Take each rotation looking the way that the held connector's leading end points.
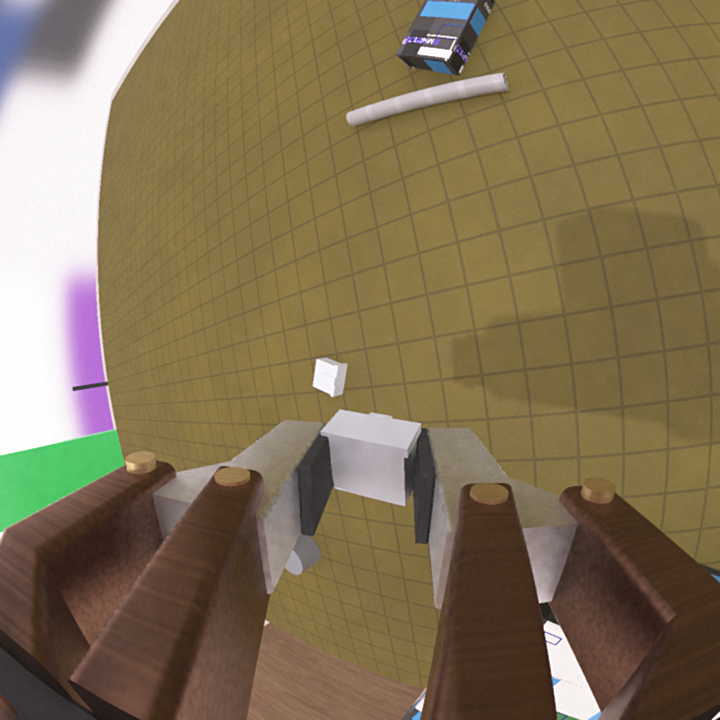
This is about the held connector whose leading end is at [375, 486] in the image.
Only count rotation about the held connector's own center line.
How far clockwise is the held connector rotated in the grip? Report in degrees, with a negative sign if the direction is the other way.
18
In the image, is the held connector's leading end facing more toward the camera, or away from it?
Away
